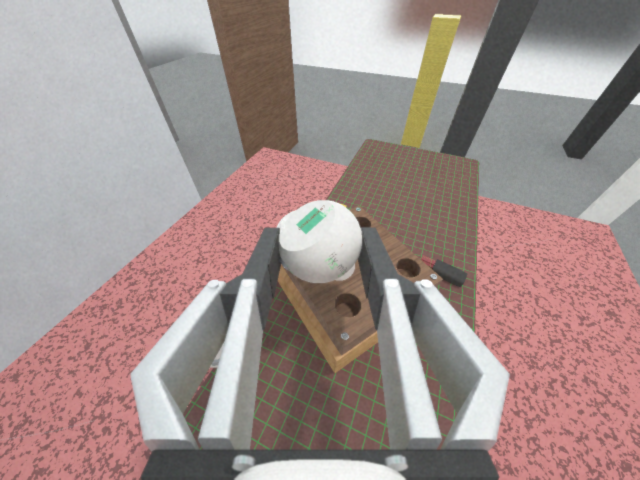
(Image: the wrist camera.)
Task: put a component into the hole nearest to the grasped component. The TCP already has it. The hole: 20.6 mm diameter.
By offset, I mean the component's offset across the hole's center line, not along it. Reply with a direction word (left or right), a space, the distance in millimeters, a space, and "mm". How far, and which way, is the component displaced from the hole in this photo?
left 8 mm

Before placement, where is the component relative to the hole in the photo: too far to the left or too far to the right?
It's too far to the left.

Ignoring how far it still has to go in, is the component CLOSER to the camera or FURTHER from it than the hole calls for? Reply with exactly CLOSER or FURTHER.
FURTHER

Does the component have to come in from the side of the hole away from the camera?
Yes

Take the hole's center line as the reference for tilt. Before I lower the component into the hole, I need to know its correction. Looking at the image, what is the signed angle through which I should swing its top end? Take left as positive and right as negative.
-29°

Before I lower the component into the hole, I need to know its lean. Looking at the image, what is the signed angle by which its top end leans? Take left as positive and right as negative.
29°
